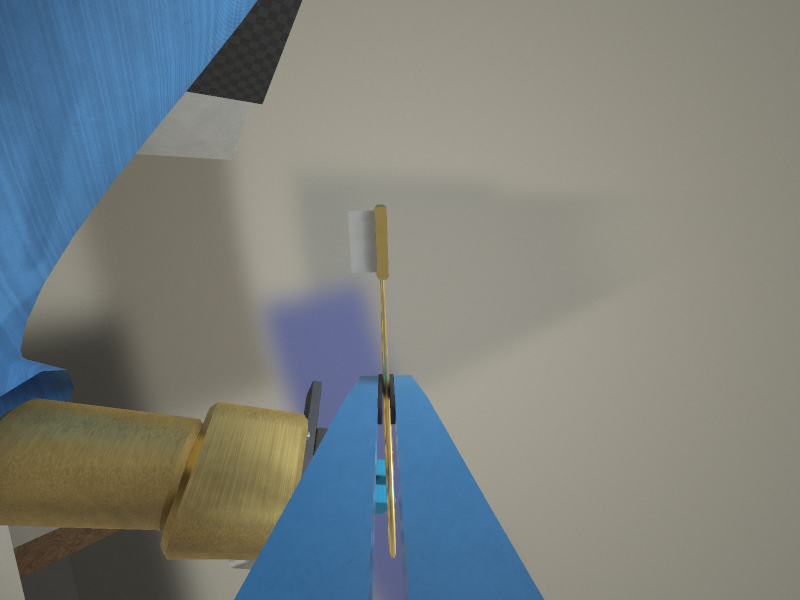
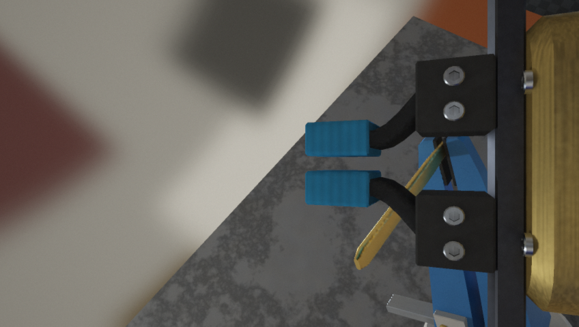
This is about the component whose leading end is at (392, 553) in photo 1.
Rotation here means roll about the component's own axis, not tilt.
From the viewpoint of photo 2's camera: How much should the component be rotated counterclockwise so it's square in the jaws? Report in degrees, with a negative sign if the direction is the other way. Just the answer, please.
+5
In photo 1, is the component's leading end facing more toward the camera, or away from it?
Away
